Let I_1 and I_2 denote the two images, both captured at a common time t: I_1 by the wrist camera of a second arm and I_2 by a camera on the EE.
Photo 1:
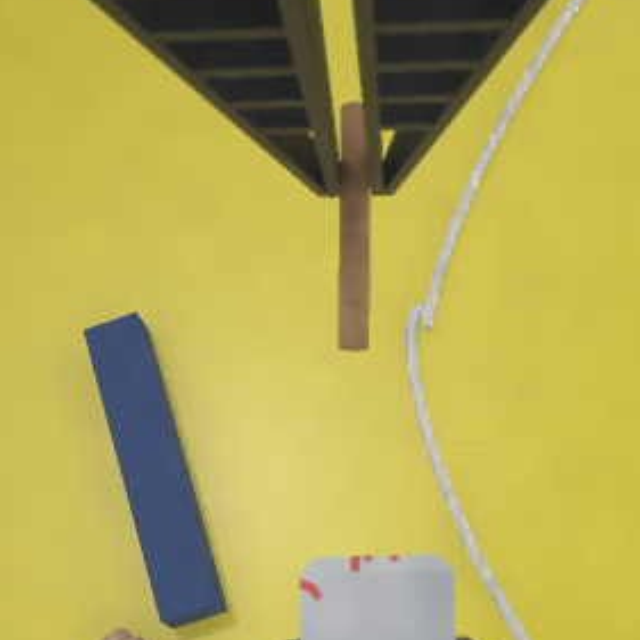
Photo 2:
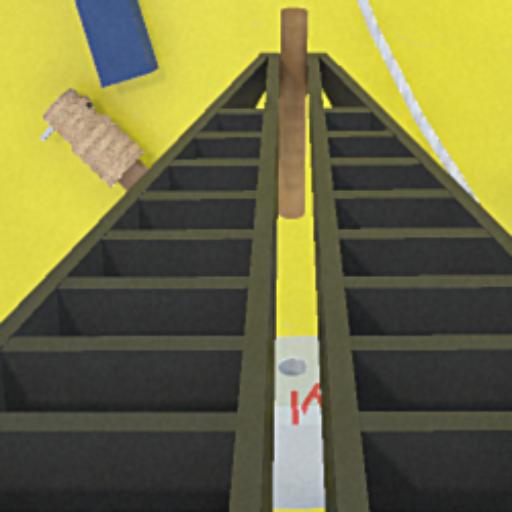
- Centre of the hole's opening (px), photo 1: (356, 556)
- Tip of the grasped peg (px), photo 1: (353, 347)
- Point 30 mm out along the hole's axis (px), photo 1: (352, 332)
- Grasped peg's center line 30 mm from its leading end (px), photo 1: (355, 129)
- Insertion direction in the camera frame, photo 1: [0.02, 1.00, -0.03]
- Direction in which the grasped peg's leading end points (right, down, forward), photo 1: [-0.01, 1.00, -0.07]
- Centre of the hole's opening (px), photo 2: (292, 366)
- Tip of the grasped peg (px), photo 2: (291, 213)
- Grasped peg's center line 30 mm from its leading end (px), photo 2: (294, 28)
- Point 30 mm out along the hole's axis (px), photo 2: (290, 200)
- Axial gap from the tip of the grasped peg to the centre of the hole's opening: 27.9 mm
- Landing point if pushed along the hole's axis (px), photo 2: (293, 367)
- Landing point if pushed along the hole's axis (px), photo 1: (357, 556)
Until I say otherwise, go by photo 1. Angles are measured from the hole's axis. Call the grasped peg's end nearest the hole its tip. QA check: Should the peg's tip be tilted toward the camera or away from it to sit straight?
The tip should be tilted 3° away from the camera.
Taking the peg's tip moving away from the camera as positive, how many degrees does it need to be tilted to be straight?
3°
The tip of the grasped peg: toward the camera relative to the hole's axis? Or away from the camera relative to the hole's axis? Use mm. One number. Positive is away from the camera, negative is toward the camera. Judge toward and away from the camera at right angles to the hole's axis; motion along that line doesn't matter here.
-0.3
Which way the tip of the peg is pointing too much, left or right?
It points too much to the left.
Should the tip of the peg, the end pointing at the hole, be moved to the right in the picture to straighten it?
Yes
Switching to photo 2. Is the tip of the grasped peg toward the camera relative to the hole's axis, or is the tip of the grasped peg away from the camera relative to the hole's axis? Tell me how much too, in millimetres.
Toward, 0.3 mm
